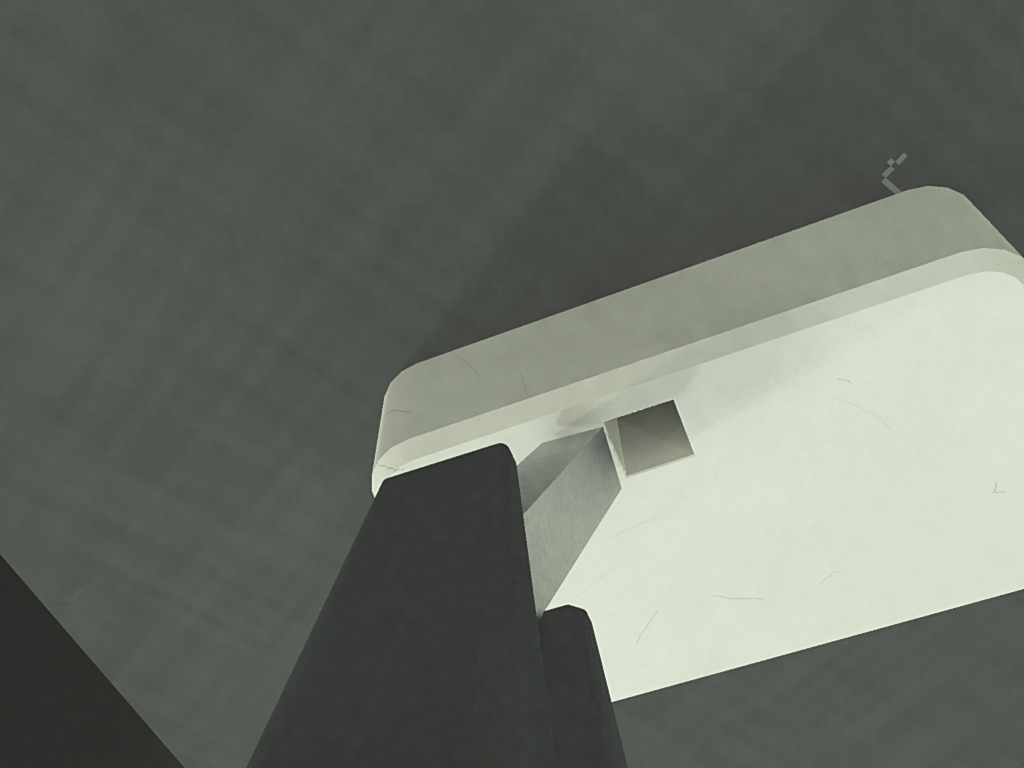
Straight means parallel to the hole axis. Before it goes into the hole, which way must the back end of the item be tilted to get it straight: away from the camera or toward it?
The back end must be tilted 26.4° away from the camera.
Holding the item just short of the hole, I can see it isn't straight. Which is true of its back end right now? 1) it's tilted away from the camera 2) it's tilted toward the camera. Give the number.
2
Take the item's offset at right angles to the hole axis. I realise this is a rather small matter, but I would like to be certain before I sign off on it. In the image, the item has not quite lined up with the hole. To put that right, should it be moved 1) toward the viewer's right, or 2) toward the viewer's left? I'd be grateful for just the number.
1
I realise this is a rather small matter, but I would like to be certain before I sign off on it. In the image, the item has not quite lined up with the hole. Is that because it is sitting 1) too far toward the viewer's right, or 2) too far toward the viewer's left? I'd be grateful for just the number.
2
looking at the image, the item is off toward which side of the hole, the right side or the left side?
the left side
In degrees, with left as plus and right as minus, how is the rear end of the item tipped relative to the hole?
+10.9°
